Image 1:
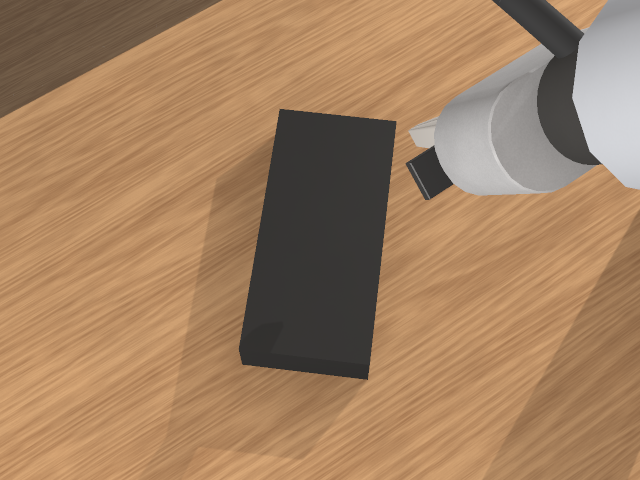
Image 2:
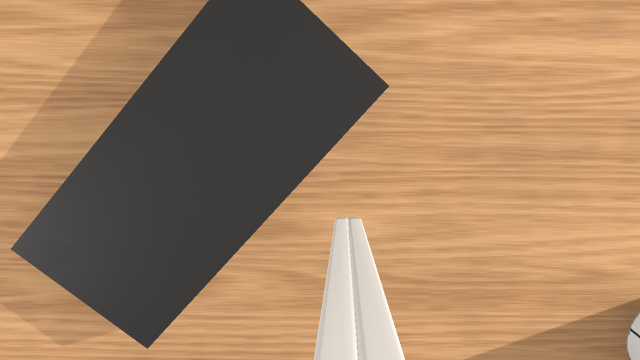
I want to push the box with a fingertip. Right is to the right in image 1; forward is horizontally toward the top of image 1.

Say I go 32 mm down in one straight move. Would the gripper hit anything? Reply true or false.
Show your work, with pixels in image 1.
Path of the gripper's tip: (416, 135) to (412, 163)
Height above the table: 87 mm to 55 mm
Nothing is in the way.
Answer: false
